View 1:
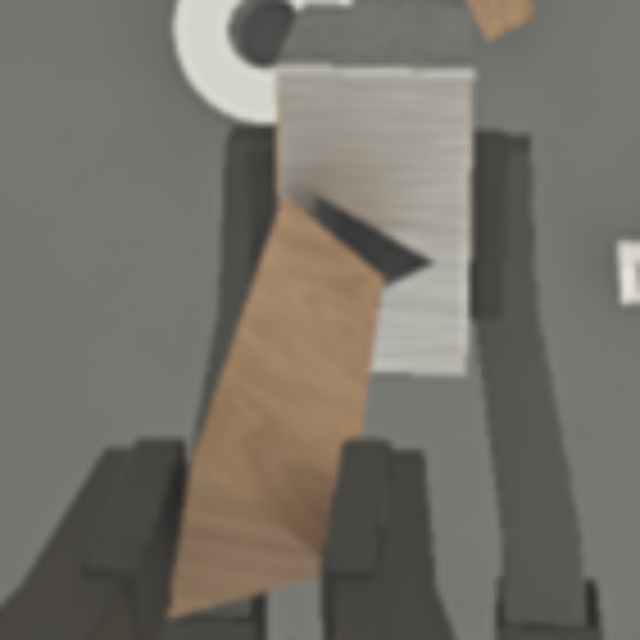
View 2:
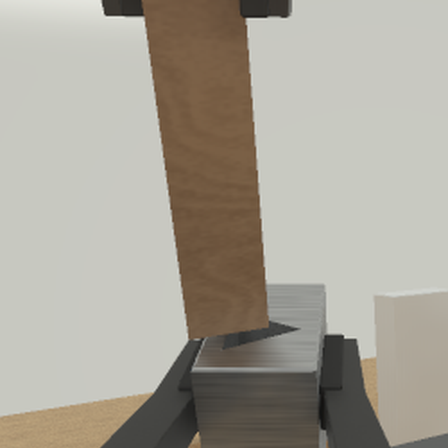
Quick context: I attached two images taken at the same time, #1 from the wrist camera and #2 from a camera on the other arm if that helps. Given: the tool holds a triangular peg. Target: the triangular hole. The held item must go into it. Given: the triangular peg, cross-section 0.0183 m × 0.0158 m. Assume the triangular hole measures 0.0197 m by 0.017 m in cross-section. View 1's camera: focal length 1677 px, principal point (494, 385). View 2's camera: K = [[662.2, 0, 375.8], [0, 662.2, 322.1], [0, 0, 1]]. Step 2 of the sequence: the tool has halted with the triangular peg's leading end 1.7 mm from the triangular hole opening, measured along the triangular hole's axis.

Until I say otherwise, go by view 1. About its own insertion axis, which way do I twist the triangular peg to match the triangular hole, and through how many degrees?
Counterclockwise, through 10.6 degrees.
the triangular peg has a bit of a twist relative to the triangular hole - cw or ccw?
cw
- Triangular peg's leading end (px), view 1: (310, 264)
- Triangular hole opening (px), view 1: (356, 260)
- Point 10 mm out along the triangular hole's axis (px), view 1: (350, 286)
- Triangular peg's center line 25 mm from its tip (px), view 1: (291, 334)
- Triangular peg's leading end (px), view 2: (225, 323)
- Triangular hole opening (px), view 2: (253, 329)
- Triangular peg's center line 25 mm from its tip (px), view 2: (214, 221)
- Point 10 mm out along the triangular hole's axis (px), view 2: (249, 291)
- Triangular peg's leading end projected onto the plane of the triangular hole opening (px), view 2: (226, 329)
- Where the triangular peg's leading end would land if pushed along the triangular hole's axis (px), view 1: (311, 260)
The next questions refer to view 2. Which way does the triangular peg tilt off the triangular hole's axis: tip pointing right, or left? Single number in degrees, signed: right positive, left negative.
0.0
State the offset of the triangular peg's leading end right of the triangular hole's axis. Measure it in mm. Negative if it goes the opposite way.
-6.2
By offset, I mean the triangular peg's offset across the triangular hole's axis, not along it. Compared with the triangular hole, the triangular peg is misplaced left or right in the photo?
Left
